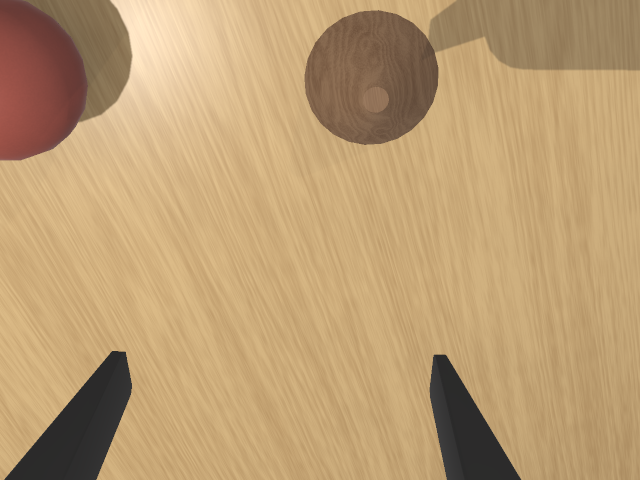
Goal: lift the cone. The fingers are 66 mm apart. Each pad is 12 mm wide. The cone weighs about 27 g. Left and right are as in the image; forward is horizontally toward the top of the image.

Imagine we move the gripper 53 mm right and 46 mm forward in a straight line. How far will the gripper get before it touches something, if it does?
All the way
